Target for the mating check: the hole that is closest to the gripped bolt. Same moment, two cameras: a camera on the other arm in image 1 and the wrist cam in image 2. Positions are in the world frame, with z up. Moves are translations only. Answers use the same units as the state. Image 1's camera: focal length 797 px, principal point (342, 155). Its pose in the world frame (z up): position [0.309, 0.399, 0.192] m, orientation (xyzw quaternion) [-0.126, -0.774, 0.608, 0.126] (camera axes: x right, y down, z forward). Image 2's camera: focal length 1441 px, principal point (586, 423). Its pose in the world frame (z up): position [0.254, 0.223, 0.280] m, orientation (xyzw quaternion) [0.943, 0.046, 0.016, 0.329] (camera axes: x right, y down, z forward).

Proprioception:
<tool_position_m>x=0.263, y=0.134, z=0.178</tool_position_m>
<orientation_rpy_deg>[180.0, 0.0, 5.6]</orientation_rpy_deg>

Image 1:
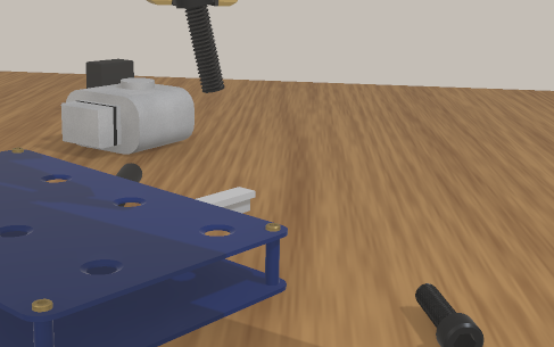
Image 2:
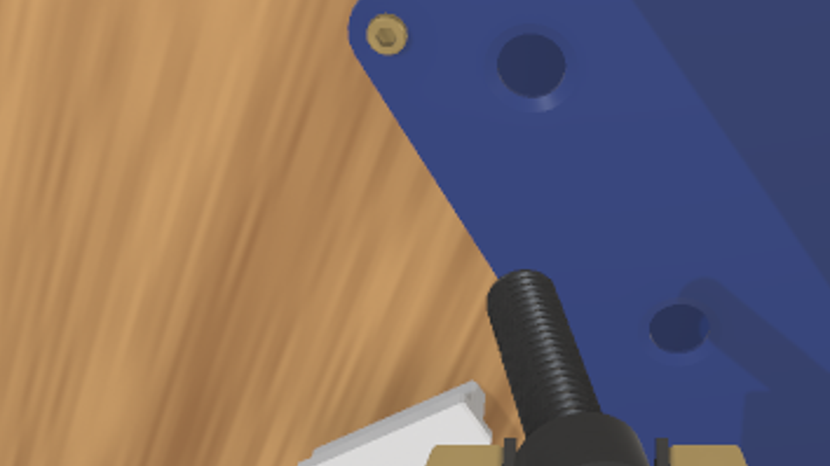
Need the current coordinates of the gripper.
x=0.263, y=0.134, z=0.178
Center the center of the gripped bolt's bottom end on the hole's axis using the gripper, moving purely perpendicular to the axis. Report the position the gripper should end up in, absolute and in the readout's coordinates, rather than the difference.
x=0.262, y=0.138, z=0.178
